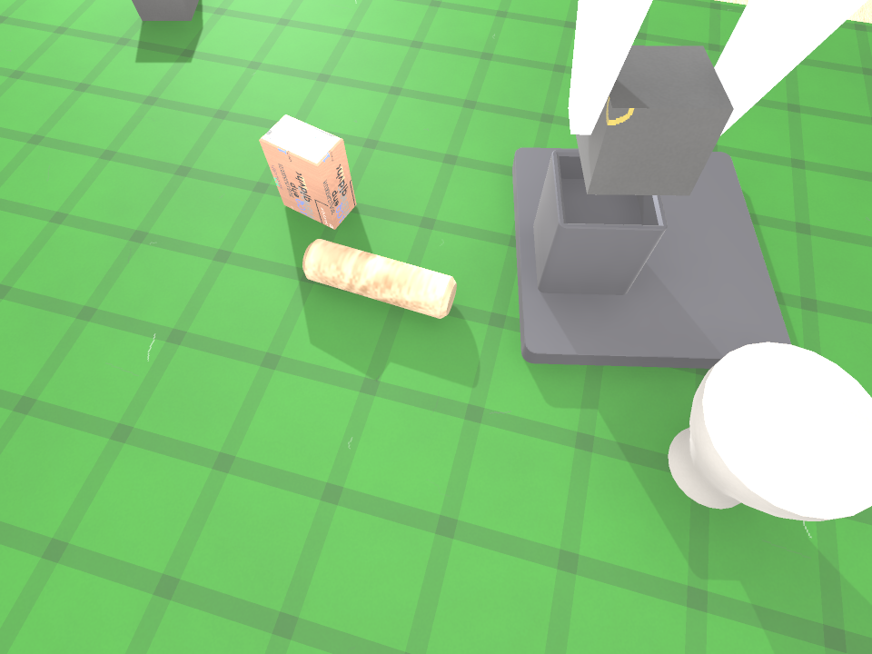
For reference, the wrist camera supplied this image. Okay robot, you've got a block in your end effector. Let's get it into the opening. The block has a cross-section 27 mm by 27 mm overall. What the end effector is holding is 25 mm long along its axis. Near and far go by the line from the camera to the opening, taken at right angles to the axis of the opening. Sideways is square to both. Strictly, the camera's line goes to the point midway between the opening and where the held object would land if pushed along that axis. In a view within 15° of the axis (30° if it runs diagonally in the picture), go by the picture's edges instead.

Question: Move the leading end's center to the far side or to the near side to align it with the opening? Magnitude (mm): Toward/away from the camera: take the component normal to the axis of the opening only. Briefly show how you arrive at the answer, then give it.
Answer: Leading end at (629, 162), opening at (607, 187)
Gap along the axis ≈ 18.0 mm
Pushed straight in, it lands at (610, 205)
Its miss has a component of 16.5 px to the near side
Scale that way ≈ 2.38 px/mm
Offset = 16.5 / 2.38 = 6.9 mm
Answer: Far side, 6.9 mm
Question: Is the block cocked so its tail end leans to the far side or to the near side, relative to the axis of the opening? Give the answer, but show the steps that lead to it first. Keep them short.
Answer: Leading end at (629, 162)
20 mm back along its center line: (653, 95)
If it were straight, that would be at (655, 101)
The difference has a component of 4.8 px to the far side
At about 2.67 px/mm, that's 4.8 / 2.67 = 1.8 mm
Its tail end leans asin(1.8 / 20) = 5° that way, so its leading end points to the near side
Answer: Far side
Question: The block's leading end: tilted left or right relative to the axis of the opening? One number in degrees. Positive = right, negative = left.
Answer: 3
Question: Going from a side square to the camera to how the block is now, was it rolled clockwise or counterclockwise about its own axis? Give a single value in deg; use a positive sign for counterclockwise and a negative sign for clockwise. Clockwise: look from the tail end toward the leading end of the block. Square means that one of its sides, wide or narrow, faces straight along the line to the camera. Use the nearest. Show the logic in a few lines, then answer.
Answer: Across its leading end, its midline runs from (580, 161) to (678, 162)
Square to the camera, that would run from (582, 150) to (678, 174)
So it's rolled about 22° counterclockwise
Answer: 22
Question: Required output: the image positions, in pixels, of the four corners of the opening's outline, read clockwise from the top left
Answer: (559, 154), (645, 155), (659, 223), (566, 221)
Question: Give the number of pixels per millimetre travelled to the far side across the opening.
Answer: 2.3
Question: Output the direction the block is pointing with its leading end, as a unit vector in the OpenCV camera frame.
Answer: [0.02, 0.56, 0.83]
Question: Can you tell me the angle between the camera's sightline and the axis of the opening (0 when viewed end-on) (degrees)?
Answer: 46°
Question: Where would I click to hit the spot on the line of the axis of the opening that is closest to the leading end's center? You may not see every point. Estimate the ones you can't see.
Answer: (625, 142)
